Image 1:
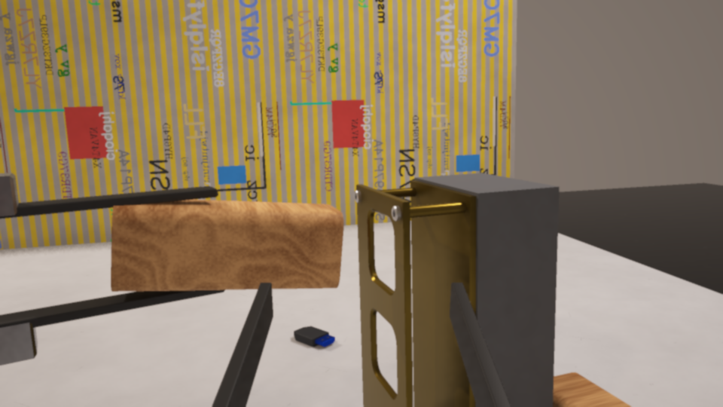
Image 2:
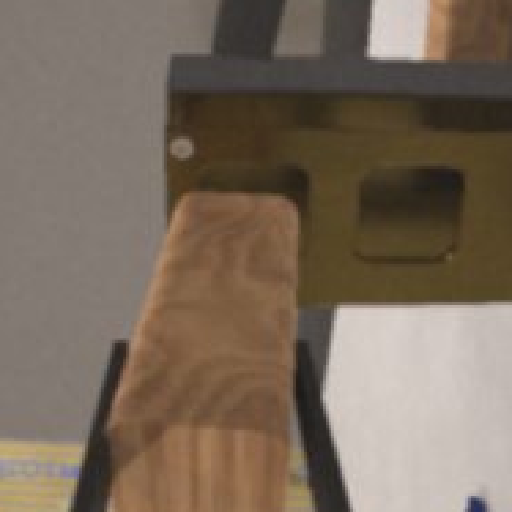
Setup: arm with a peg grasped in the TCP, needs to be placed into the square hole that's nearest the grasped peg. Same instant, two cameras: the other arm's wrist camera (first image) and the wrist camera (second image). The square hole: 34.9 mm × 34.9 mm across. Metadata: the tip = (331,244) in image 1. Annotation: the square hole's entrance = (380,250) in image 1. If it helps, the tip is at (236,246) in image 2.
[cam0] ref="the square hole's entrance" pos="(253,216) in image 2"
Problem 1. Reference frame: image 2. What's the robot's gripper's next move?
Tilt the peg's back end 6.5° right, pivoting on its tip. Move the peg 0.58 cm right and 0.39 cm farther from the camera. Then slide it straight in.

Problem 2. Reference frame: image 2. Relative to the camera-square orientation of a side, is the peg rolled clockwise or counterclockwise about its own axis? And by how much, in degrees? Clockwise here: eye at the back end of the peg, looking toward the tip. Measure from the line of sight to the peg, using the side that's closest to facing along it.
counterclockwise, 6.8°
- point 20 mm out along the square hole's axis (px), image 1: (339,255)
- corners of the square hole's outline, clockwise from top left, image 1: (367,208), (393,220), (394,297), (369,276)
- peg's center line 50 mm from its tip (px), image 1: (217,243)
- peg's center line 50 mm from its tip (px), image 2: (217,359)
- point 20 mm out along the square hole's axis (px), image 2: (256,248)
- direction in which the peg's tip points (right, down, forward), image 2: [0.11, -0.50, 0.86]
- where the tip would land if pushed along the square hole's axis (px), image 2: (234,206)
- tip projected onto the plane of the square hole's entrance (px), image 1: (382,239)
